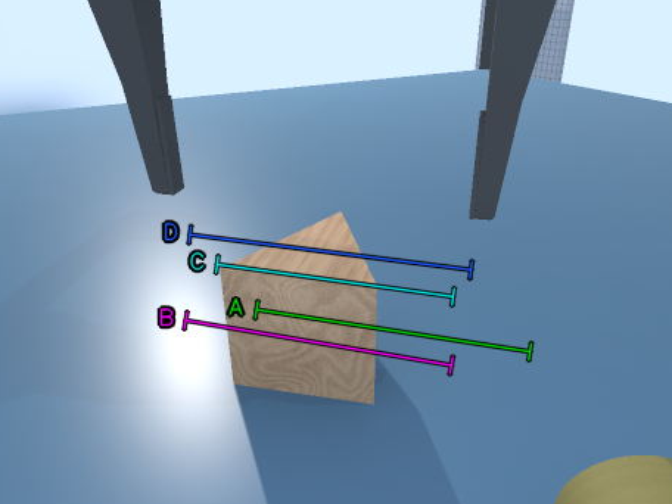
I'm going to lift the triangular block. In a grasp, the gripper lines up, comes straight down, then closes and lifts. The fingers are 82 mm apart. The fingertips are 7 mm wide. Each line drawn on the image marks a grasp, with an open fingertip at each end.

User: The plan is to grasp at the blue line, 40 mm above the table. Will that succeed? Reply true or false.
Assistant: false
